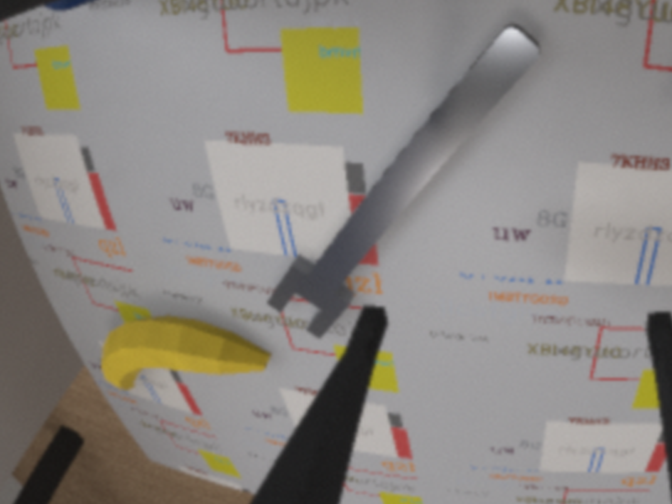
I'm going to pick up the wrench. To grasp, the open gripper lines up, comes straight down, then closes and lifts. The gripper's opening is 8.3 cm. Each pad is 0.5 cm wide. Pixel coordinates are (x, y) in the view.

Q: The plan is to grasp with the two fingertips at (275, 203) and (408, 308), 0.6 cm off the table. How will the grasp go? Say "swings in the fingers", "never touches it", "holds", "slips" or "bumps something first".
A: holds
